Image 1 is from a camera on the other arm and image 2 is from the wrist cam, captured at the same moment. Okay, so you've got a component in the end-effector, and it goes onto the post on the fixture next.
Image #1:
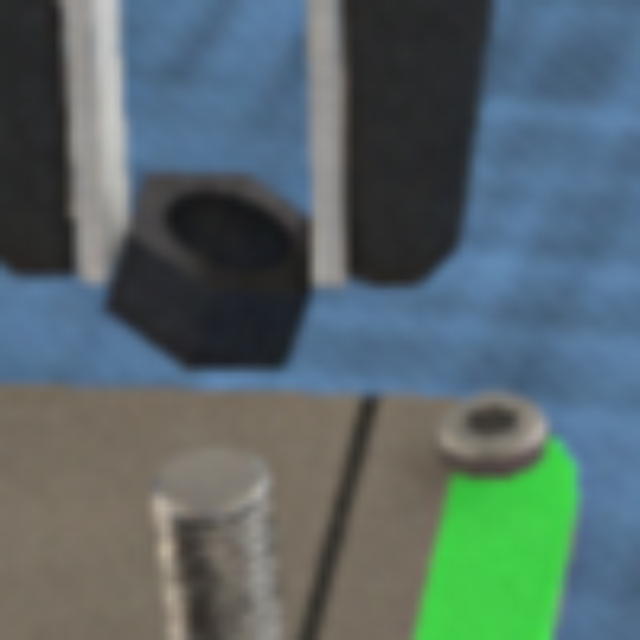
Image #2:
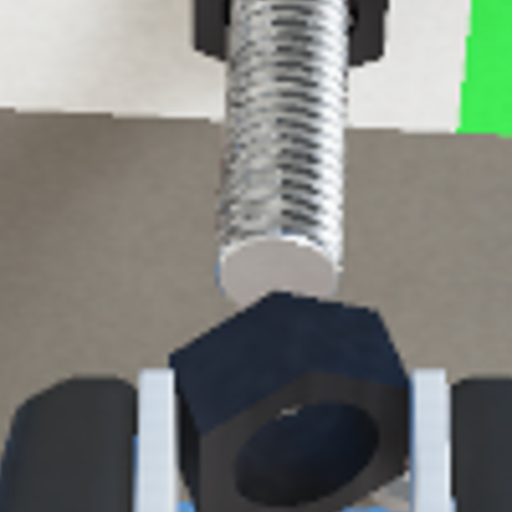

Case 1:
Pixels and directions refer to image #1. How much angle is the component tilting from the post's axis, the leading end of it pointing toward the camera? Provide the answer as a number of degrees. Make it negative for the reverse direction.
-3
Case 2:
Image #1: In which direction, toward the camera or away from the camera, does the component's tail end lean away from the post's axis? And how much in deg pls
3° toward
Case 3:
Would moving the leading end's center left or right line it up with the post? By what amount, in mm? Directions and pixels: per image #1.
0.6 mm left
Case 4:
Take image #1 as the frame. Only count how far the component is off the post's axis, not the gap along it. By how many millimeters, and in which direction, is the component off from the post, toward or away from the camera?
3.0 mm away from the camera
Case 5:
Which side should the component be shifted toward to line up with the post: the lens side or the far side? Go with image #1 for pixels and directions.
the lens side
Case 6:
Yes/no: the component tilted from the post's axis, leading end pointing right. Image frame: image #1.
No
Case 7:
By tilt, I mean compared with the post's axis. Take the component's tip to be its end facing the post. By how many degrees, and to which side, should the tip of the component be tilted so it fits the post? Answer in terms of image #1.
20° to the right
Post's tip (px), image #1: x=209, y=480
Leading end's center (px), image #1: x=203, y=313
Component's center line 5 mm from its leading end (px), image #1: x=229, y=232
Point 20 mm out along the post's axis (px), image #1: x=173, y=138
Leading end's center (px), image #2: x=270, y=370
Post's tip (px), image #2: x=277, y=277
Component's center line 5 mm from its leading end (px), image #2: x=305, y=453
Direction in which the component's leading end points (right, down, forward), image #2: [-0.31, -0.70, 0.65]
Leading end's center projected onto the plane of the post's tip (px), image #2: x=276, y=234
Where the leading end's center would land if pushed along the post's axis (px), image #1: x=216, y=445
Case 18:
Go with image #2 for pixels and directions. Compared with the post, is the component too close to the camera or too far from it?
Too close
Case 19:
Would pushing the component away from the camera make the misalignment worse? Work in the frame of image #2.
No
